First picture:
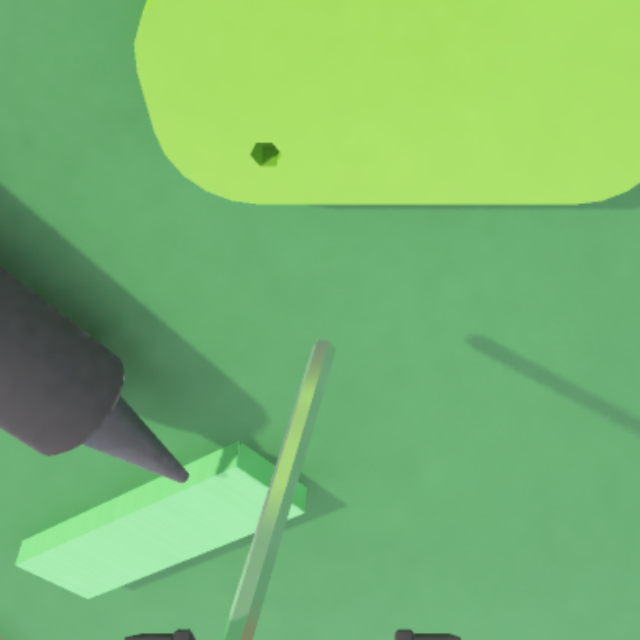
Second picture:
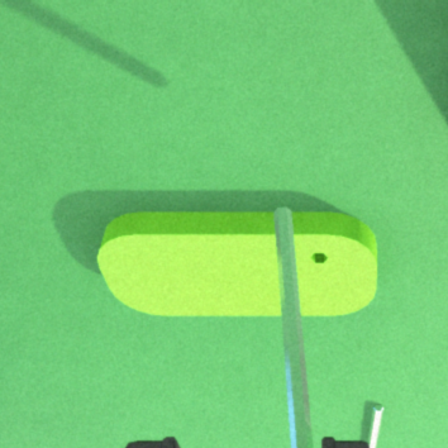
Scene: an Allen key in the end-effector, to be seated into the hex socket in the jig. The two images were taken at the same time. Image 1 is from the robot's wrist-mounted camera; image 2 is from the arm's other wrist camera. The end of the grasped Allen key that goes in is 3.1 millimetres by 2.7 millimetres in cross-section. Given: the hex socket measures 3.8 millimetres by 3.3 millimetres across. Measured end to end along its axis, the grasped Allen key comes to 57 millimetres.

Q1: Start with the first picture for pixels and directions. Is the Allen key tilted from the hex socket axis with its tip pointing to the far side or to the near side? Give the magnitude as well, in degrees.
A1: 4° to the far side
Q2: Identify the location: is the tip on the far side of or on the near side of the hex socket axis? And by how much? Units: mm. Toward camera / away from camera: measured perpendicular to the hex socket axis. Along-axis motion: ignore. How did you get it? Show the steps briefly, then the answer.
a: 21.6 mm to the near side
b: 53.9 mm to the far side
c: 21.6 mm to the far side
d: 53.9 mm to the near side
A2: The first picture: tip at (324, 347), hex socket at (266, 154)
The second picture: tip at (282, 211), hex socket at (319, 258)
Let g be the gap along the axis, d the offset away from the first picture's camera, and s the offset to the right in the first picture
s ≈ 10.1 mm
In the first picture it looks 22.0 mm out along the axis: 0.62 g + 0.79 d - 0.05 s = 22.0
In the second picture it looks -7.9 mm out along the axis: 0.77 g - 0.64 d - 0.09 s = -7.9
Solving: g = 8.8 mm, d = 21.6 mm
Answer: c
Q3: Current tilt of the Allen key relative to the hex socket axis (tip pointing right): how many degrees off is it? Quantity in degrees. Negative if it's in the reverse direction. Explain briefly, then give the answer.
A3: Tip at (324, 347)
30 mm back along its center line: (269, 531)
If it were straight, that would be at (305, 546)
The difference has a component of 37.6 px left
At about 9.1 px/mm, that's 37.6 / 9.1 = 4.1 mm
Its back end leans asin(4.1 / 30) = 8° that way, so its tip points right
Answer: 8
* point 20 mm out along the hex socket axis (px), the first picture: (245, 275)
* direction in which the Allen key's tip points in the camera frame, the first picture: [0.12, -0.74, 0.66]
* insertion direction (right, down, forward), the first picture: [0.00, -0.81, 0.59]
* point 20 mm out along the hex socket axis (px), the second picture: (315, 337)
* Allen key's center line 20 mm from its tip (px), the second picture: (290, 309)
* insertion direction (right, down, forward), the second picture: [0.00, -0.81, 0.59]
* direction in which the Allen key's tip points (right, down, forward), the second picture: [-0.12, -0.85, 0.51]
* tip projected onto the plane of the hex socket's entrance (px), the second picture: (285, 175)
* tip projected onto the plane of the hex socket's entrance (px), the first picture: (329, 297)
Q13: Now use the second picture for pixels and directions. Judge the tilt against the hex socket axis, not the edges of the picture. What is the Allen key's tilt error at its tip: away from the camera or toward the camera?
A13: The tip is off by 5° toward the camera.
